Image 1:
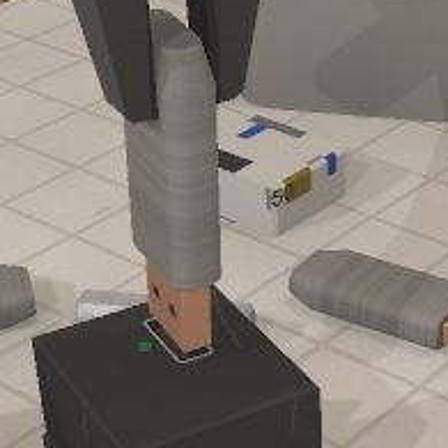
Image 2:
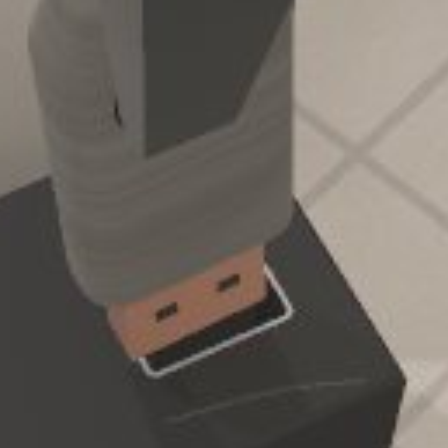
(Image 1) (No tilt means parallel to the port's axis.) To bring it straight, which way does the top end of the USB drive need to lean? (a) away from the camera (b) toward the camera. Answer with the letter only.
a
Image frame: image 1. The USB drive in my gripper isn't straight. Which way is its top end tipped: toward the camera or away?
Toward the camera.
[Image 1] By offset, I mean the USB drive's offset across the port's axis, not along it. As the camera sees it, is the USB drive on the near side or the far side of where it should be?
the near side
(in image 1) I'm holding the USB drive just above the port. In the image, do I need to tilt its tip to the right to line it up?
Yes
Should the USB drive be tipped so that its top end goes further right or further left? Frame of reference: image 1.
left
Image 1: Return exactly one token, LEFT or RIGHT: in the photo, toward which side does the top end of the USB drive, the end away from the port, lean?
RIGHT
